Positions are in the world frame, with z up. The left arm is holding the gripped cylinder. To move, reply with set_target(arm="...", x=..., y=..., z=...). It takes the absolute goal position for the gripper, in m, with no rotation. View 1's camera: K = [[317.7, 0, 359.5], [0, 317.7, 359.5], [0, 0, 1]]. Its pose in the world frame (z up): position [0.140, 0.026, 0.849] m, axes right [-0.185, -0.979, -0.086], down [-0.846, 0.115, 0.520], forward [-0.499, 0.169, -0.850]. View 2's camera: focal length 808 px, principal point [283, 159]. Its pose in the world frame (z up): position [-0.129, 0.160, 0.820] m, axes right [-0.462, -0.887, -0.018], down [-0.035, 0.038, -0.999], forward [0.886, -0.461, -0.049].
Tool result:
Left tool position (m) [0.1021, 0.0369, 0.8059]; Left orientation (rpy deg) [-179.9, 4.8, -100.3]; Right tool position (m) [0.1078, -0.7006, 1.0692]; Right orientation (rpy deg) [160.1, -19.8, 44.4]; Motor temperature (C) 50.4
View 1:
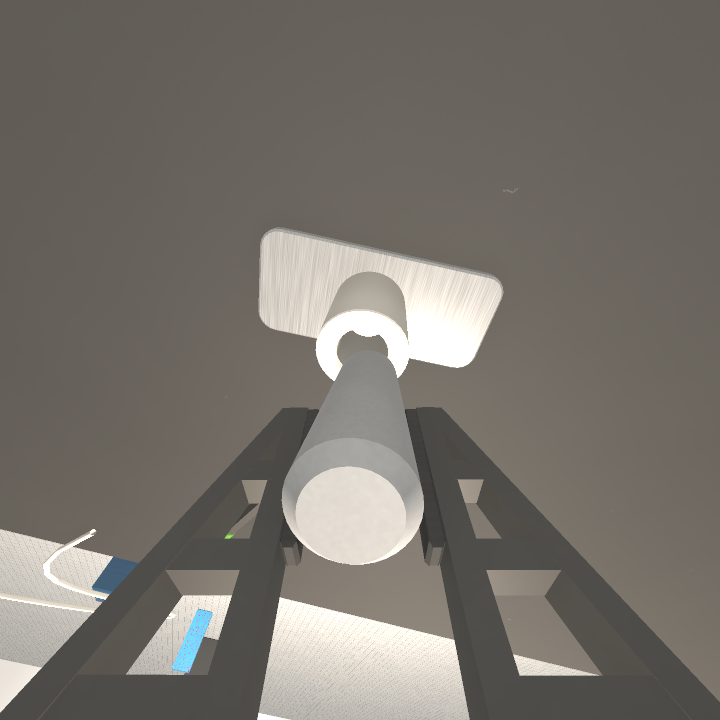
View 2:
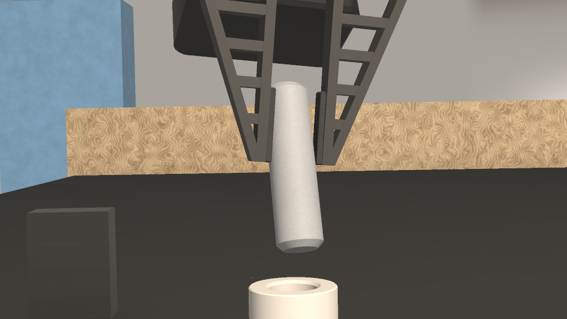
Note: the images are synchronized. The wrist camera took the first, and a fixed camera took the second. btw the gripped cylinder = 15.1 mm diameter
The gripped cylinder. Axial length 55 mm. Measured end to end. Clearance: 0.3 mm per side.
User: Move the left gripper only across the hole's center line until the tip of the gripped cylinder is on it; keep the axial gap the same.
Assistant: set_target(arm="left", x=0.1030, y=0.0394, z=0.8059)
